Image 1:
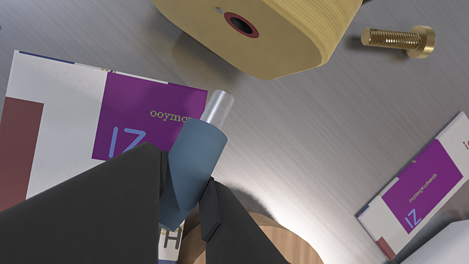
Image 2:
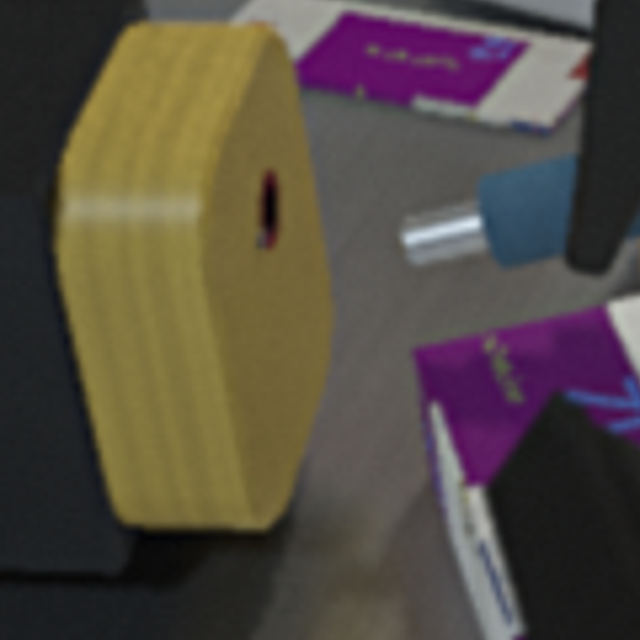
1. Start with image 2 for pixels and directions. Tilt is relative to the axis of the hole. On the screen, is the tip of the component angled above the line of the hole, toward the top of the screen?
No

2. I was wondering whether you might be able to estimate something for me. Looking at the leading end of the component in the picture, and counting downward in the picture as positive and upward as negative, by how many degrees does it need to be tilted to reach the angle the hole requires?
-13°

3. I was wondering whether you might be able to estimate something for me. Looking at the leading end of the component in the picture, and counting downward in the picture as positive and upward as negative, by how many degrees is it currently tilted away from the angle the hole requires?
+13°

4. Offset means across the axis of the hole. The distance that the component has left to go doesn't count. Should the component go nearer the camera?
Yes

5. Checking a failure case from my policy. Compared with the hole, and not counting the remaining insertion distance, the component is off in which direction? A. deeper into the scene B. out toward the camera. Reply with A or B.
A

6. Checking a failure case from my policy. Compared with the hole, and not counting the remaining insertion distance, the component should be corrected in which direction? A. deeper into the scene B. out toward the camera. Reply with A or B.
B

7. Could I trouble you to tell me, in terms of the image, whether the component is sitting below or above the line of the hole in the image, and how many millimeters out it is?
Below, 4 mm

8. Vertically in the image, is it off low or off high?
Low

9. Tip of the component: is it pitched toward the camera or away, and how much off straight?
Away, 7°
